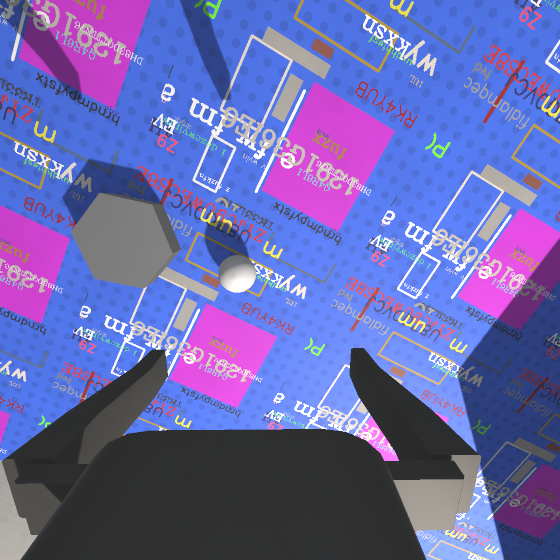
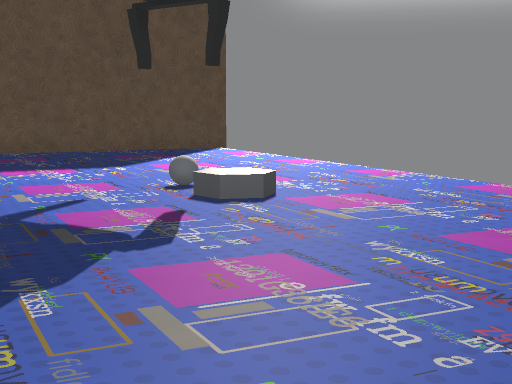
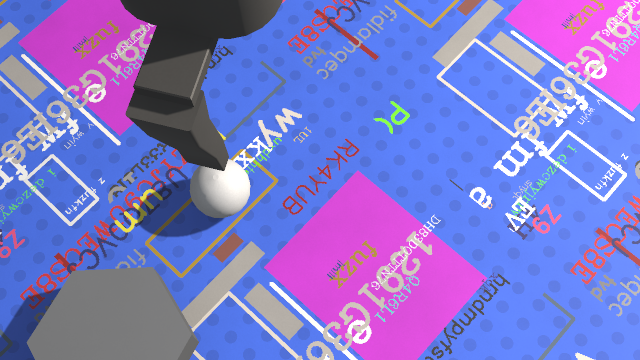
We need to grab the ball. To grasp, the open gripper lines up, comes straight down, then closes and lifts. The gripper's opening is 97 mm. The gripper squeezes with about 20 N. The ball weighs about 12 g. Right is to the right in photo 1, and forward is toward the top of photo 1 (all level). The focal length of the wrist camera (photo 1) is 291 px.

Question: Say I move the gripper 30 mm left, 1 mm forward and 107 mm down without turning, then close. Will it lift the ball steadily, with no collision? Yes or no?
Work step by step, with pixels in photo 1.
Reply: Open fingertips: (177, 297) and (287, 296)
Their height above the table: 25 mm
Way in: clear.
The fingers overlap it by 5 mm from their tips.
They meet a corner or a slope.
That's too steep for friction to hold.
Answer: No

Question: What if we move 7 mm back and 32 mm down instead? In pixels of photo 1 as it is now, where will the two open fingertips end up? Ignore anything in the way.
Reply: (186, 345) and (337, 344)

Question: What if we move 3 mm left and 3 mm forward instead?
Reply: (159, 359) and (344, 357)

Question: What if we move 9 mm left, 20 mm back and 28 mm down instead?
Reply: (171, 368) and (323, 367)

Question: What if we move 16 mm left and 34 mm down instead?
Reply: (161, 334) and (313, 333)

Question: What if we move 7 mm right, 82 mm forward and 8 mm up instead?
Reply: (157, 201) and (383, 201)

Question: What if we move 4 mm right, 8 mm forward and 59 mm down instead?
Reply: (201, 308) and (336, 307)

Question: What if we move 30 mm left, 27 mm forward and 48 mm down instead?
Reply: (143, 288) and (290, 287)

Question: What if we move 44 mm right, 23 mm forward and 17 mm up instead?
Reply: (244, 337) and (458, 336)
